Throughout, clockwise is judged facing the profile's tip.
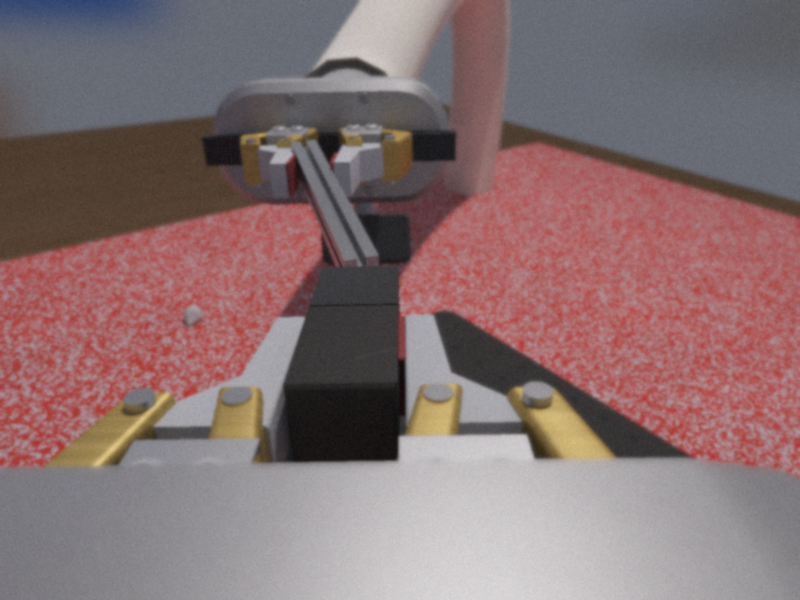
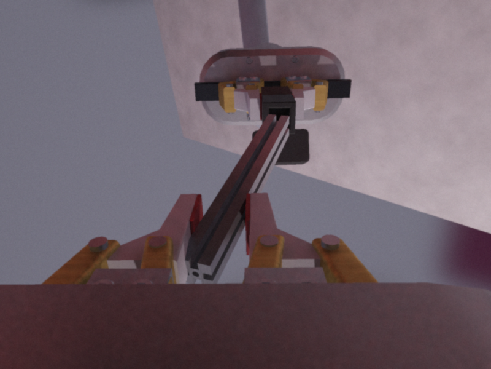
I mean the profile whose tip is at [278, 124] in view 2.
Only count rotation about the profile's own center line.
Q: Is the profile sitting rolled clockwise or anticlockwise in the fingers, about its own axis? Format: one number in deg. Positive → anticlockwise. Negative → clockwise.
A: -2.0

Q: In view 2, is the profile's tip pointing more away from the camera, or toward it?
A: away

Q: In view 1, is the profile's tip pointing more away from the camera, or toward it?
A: toward

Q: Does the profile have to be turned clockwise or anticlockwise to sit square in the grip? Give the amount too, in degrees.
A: 2.0° anticlockwise
